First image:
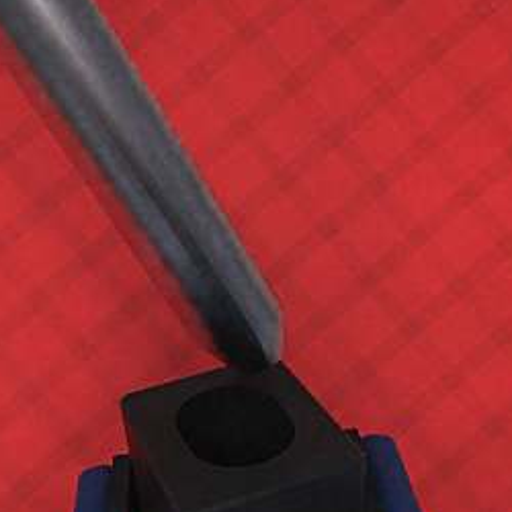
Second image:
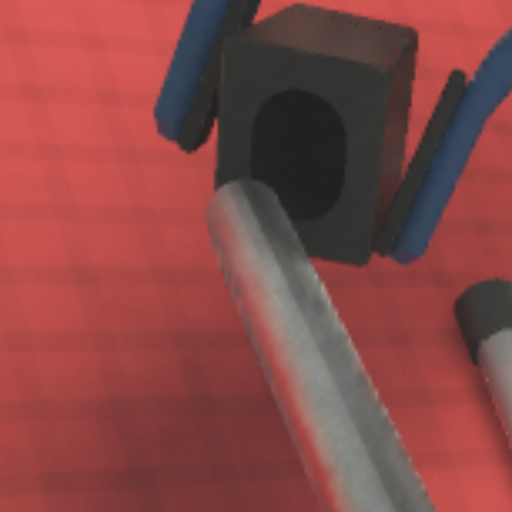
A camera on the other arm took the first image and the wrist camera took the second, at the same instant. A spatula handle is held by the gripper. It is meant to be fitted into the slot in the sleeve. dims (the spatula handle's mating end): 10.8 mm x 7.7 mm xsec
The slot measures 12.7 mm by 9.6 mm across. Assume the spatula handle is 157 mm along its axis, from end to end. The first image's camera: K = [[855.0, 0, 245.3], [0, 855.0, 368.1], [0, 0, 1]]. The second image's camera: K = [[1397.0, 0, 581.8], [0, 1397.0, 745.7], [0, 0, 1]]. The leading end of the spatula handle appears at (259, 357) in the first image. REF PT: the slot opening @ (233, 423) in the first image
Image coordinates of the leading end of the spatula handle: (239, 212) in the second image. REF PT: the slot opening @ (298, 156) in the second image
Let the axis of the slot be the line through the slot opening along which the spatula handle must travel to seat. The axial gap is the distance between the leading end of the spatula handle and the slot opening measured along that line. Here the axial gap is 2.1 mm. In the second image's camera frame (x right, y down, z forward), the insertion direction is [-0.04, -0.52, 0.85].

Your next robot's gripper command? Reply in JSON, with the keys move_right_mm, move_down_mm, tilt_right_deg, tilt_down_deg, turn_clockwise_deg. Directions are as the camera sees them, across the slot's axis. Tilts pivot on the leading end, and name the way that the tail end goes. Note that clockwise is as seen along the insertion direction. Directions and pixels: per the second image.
{"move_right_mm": 6.3, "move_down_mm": -4.9, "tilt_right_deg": -19, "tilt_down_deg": -17, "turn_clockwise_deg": 15}
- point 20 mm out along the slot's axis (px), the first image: (210, 210)
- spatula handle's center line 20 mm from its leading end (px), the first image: (142, 177)
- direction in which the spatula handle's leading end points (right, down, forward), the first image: [0.51, 0.76, 0.41]
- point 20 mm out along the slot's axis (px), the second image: (268, 192)
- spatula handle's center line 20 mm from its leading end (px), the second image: (285, 313)
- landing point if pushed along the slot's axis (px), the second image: (242, 208)
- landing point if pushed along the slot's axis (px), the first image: (261, 375)
